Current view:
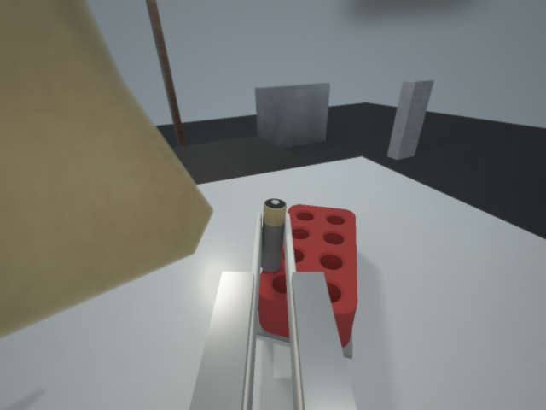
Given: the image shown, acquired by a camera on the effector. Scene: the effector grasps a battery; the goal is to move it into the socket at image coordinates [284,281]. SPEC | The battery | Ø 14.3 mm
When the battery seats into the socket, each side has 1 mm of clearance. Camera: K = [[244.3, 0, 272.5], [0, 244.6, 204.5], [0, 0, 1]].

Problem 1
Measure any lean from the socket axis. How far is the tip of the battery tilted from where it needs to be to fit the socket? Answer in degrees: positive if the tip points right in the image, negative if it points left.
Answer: -5°
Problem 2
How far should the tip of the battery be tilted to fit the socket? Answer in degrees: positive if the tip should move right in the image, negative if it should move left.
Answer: +5°
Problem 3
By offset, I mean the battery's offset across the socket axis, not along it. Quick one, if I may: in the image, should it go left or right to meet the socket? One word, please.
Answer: right
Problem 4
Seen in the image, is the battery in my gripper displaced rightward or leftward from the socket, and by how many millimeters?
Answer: Leftward, 9.4 mm
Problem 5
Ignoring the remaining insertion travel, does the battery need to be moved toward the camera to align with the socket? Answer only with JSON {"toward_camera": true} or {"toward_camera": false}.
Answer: {"toward_camera": true}
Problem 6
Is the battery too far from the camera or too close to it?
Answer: Too far from the camera, by 15.1 mm.
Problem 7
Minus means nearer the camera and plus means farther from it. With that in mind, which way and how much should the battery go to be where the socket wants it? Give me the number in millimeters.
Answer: -15.1 mm
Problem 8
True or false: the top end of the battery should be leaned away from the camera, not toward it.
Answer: False
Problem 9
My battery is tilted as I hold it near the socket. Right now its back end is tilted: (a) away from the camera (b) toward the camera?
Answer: a
